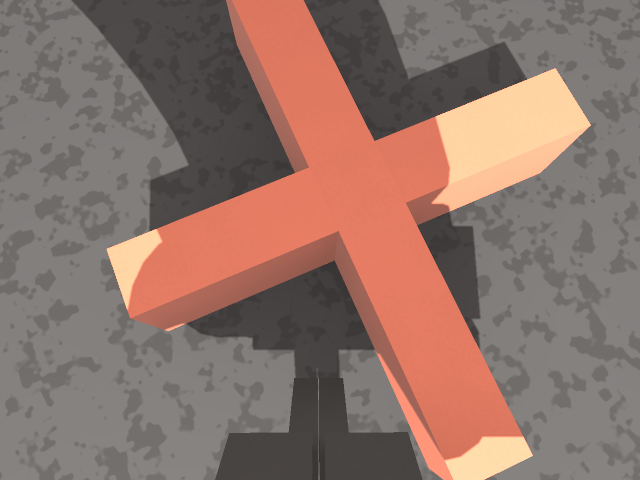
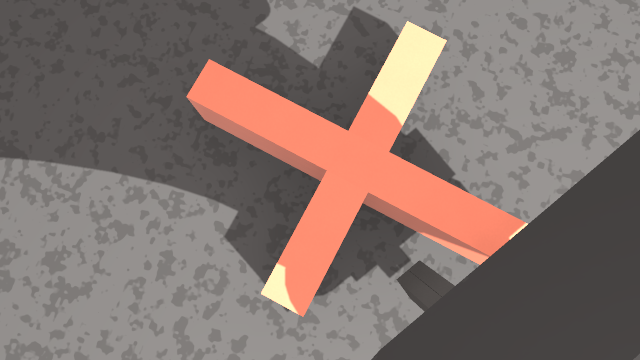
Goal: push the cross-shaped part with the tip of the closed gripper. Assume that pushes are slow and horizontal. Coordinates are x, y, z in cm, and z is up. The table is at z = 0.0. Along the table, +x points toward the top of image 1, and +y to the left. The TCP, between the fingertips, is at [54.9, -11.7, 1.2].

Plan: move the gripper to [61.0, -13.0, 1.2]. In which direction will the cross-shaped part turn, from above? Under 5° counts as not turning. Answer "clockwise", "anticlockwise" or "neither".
neither
